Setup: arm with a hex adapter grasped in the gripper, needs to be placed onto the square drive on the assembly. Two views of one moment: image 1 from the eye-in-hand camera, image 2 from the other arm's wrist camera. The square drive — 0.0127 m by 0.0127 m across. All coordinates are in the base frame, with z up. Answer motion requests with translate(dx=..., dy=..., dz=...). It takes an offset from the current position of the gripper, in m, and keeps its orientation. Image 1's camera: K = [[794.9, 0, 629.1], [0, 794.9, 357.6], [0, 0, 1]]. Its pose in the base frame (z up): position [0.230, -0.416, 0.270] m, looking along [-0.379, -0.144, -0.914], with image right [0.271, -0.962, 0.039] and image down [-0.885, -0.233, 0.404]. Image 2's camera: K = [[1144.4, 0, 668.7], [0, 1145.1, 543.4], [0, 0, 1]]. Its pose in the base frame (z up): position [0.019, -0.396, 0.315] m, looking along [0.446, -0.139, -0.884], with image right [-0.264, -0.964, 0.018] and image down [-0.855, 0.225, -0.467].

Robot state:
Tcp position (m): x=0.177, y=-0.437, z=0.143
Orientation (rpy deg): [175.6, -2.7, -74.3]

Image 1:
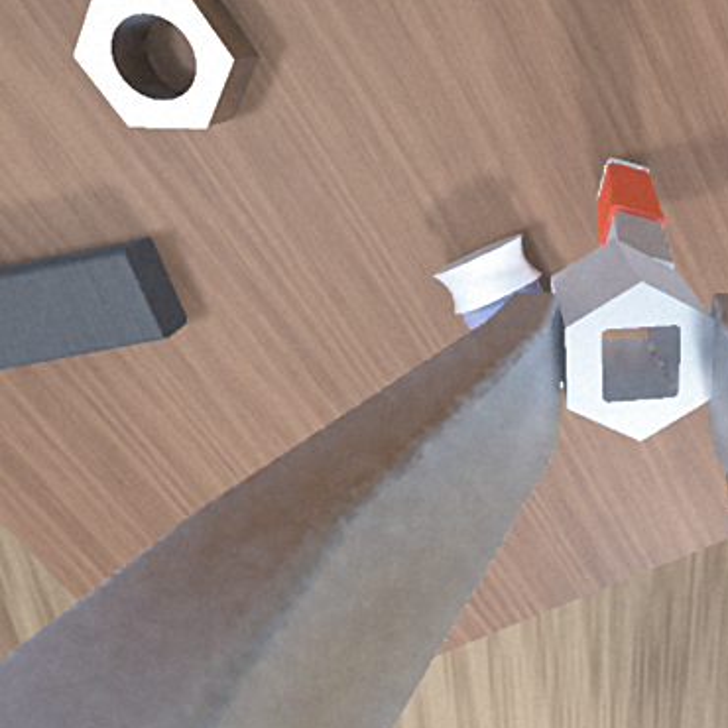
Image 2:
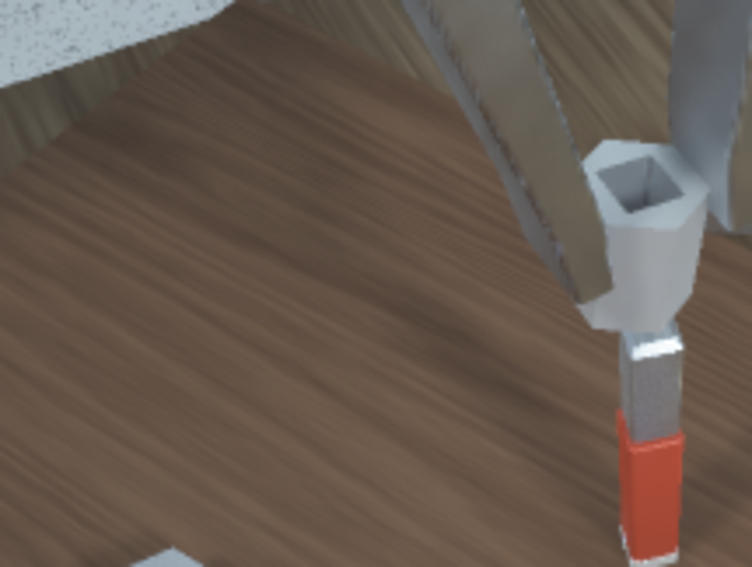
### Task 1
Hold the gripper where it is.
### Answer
translate(dx=0.000, dy=0.000, dz=0.000)

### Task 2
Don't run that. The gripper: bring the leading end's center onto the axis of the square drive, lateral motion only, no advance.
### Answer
translate(dx=0.001, dy=-0.006, dz=0.000)
